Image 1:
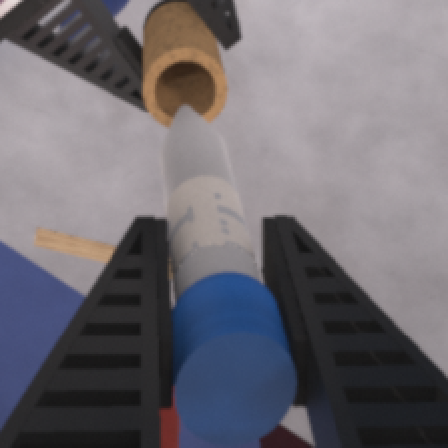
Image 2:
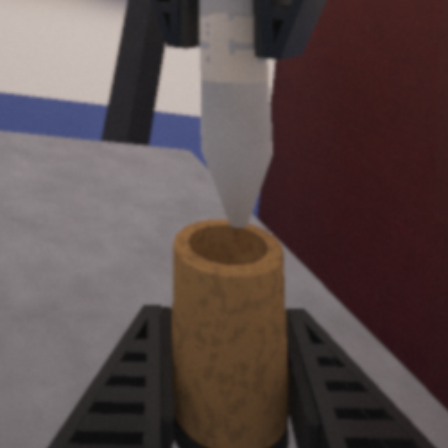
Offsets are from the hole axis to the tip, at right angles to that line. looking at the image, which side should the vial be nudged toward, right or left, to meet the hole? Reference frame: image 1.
right

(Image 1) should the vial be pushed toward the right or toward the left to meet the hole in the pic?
toward the right

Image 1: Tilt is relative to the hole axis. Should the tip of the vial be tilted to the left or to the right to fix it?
The tip should be tilted to the right.

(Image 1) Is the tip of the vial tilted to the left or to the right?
The tip is tilted to the left.

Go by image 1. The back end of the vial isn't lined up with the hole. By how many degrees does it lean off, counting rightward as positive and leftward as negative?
+3°

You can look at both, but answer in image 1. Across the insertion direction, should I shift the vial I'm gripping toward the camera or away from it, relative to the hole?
I should shift it toward the camera.

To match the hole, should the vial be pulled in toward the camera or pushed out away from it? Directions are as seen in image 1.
Pulled in

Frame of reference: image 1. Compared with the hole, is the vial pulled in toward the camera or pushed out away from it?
Pushed out

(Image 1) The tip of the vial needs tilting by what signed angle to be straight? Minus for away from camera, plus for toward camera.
-3°

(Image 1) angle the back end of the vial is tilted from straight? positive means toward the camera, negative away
-3°

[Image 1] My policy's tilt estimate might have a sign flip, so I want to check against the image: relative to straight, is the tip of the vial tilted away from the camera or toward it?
The tip is tilted toward the camera.
